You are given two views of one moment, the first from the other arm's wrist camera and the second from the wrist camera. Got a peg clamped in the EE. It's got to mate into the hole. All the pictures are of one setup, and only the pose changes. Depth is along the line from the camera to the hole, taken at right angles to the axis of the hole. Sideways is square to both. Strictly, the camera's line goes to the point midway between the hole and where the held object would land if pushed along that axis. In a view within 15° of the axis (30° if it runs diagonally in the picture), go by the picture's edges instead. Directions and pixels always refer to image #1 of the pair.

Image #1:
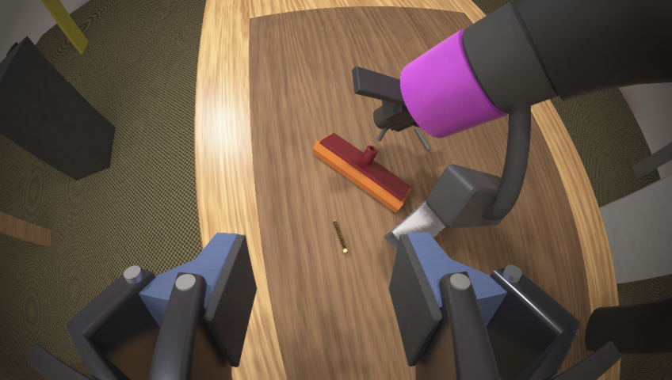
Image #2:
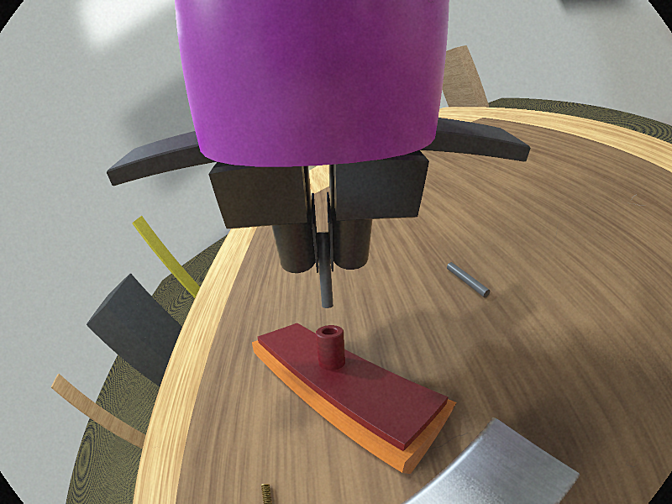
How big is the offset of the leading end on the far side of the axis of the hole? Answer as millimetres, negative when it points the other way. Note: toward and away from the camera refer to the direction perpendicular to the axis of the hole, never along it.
0

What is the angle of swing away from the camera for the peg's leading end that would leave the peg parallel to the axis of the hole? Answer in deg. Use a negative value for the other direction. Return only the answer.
0
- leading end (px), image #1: (378, 139)
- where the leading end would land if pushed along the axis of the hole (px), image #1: (373, 149)

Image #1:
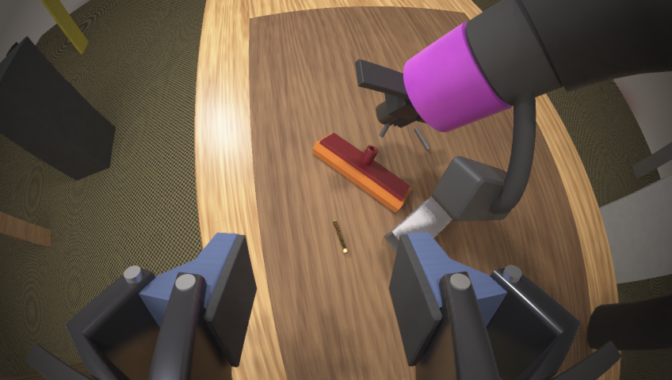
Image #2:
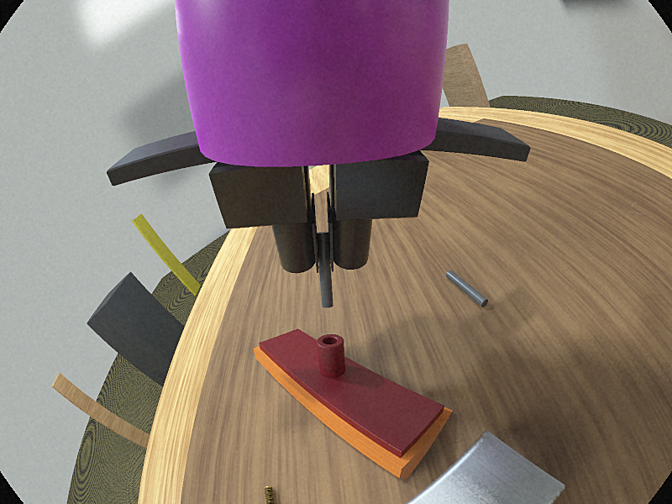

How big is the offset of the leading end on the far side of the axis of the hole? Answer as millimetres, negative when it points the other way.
0

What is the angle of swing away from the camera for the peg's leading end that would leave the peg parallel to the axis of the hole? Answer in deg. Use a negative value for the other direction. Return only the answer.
0
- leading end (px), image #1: (381, 135)
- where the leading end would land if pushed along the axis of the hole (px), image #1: (373, 149)

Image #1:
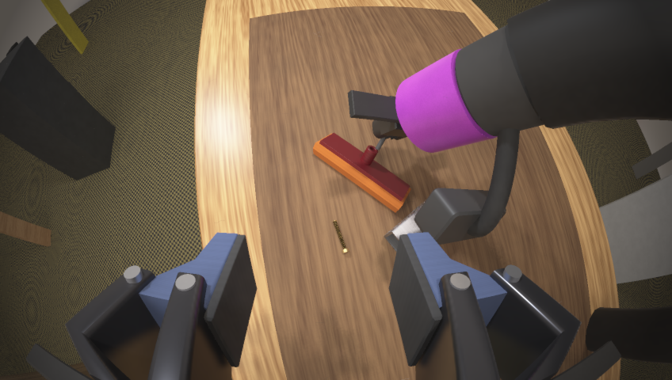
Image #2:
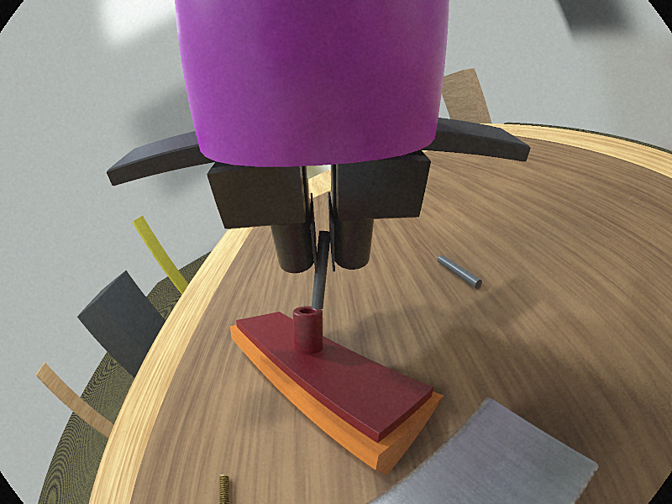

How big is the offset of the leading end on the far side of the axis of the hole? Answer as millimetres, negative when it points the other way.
2

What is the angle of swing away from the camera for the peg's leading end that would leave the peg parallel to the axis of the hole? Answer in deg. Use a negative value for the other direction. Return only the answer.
9
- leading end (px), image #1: (377, 148)
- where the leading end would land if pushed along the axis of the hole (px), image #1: (376, 150)

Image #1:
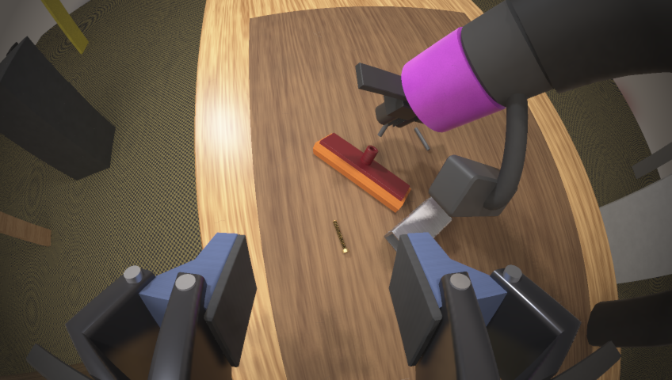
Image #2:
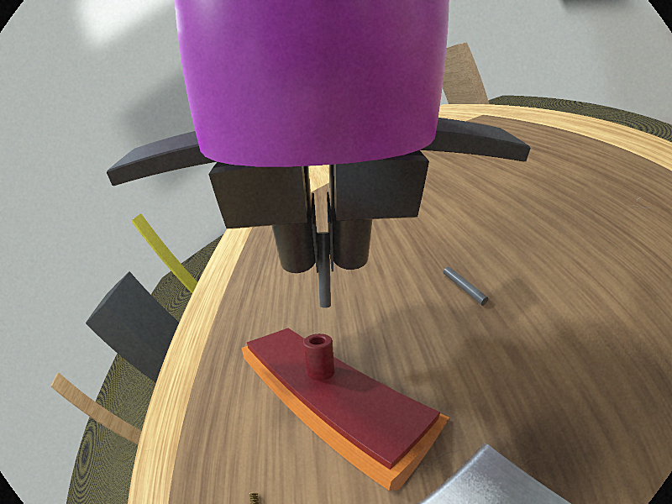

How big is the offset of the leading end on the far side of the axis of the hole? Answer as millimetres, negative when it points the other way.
7
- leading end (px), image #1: (379, 135)
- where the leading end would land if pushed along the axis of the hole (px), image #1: (373, 145)

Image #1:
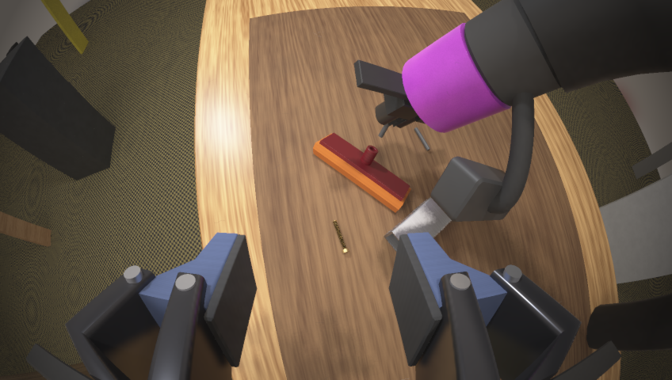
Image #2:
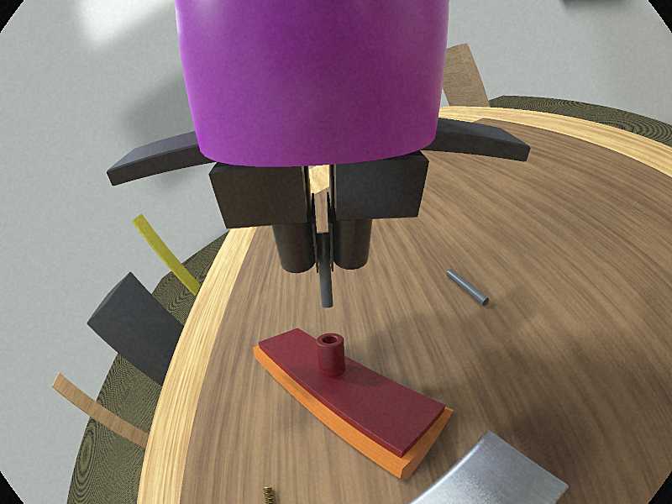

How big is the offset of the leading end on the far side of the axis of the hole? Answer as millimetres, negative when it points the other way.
0

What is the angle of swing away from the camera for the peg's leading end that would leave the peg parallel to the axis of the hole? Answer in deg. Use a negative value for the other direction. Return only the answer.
0
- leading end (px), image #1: (380, 136)
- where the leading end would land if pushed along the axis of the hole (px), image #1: (373, 148)
